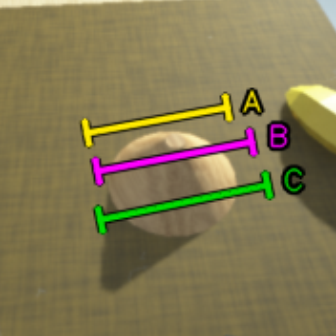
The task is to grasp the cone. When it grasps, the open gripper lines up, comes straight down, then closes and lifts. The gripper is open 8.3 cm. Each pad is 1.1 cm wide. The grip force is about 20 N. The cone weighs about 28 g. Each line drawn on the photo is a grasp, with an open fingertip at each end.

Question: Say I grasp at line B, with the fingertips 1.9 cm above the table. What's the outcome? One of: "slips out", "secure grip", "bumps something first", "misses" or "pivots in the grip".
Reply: slips out
